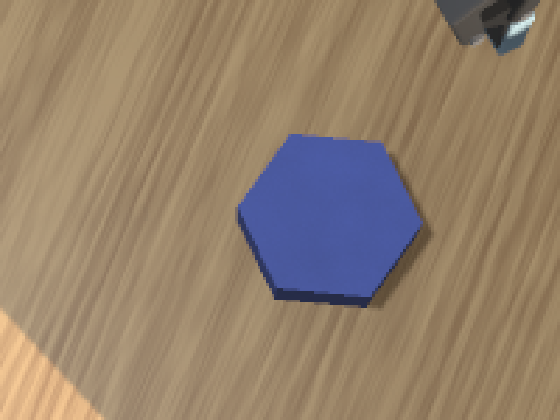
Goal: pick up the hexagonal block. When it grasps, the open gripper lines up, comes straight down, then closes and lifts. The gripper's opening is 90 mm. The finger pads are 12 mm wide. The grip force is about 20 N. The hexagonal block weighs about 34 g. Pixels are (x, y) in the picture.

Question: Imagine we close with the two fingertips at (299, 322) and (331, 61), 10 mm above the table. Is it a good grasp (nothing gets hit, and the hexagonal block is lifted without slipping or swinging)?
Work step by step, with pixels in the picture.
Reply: Way in: clear.
The fingers overlap it by 5 mm from their tips.
Width at the pads: 52 mm
Once gripped, the pads press on it head-on.
Weight: about 34 g
Center of mass: (328, 221), 5 mm horizontally from the middle of where it's gripped
The pads can hold that.
Answer: Yes.
